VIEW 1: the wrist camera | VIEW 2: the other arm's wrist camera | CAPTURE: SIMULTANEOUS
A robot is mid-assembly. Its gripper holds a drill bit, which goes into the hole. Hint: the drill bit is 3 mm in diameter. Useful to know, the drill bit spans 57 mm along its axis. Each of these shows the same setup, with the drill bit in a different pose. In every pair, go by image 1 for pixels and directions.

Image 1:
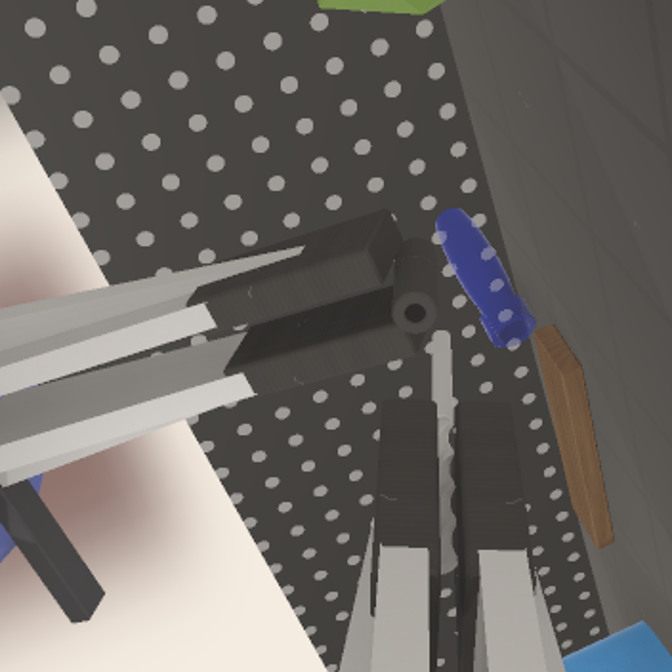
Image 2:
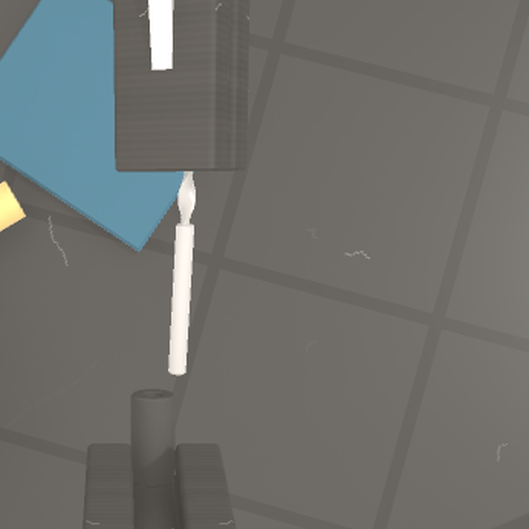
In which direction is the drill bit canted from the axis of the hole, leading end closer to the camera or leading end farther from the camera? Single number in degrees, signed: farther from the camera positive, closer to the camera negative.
-2
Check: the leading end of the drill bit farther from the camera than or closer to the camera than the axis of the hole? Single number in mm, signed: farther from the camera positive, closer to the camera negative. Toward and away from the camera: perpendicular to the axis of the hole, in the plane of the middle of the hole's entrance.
2.8
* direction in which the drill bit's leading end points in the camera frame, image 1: [0.02, -0.48, 0.87]
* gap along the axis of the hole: 2.9 mm

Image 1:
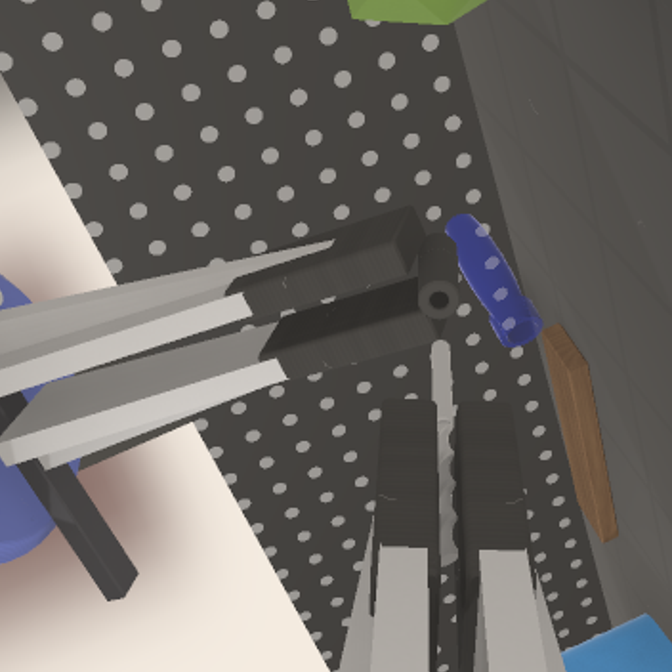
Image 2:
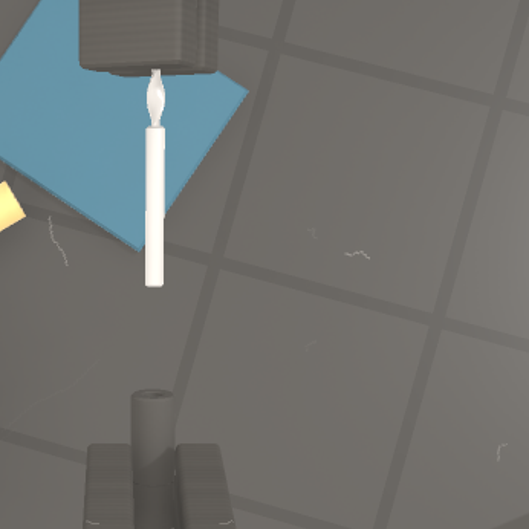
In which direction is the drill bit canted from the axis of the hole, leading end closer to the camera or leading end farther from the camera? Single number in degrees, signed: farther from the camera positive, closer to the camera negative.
0
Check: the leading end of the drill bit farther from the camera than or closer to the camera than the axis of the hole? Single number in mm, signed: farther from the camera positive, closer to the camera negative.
0.0
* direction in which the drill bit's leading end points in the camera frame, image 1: [0.02, -0.43, 0.90]
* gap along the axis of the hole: 18.4 mm

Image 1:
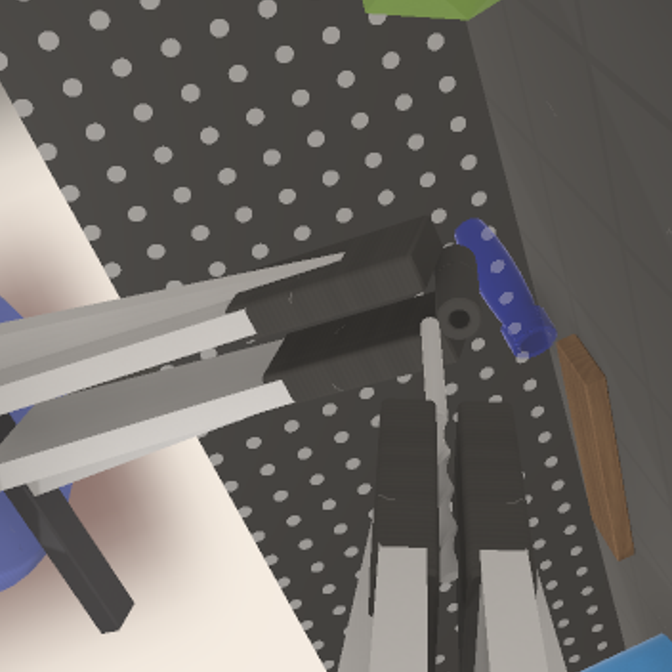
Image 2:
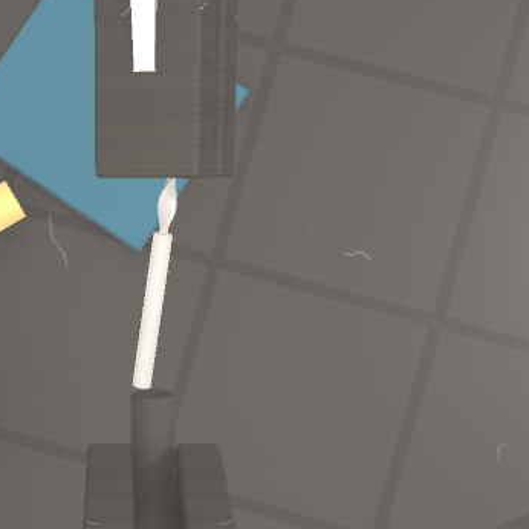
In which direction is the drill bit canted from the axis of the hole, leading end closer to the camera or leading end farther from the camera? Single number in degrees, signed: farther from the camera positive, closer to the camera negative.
-7
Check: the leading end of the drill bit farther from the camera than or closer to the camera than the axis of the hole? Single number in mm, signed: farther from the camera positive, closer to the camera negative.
-0.5
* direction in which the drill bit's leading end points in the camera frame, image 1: [-0.02, -0.54, 0.84]
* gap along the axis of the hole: 2.2 mm

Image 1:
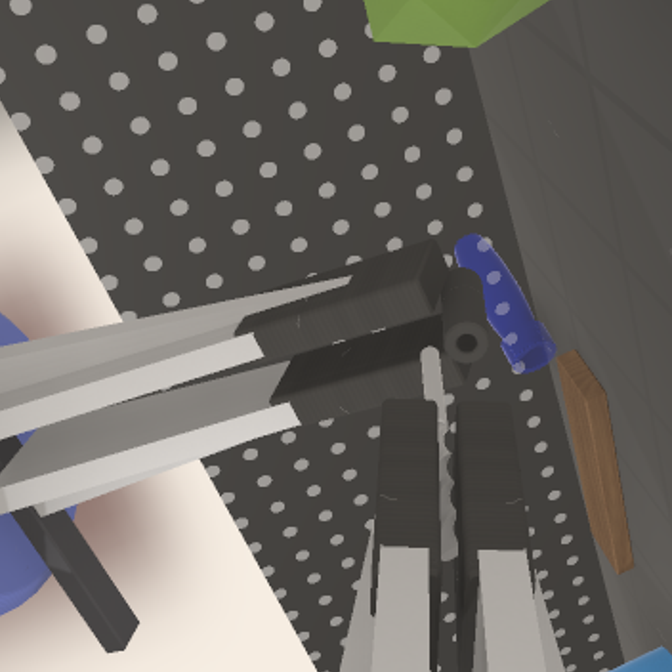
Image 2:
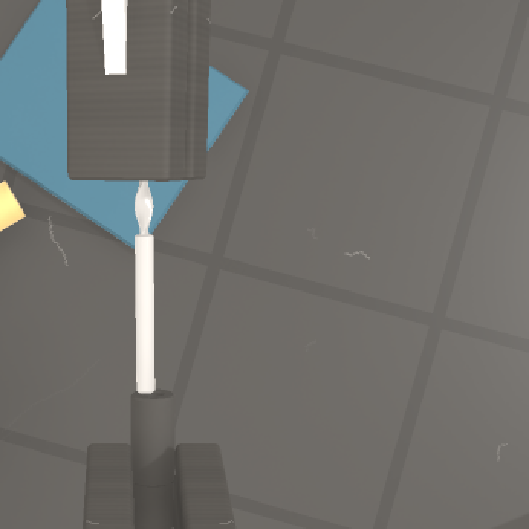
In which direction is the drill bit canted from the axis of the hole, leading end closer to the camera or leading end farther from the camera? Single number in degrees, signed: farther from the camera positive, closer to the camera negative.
2
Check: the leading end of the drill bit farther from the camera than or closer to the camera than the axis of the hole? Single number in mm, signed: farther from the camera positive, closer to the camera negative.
0.6
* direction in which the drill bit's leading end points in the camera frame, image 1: [-0.02, -0.40, 0.92]
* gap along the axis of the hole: 1.7 mm
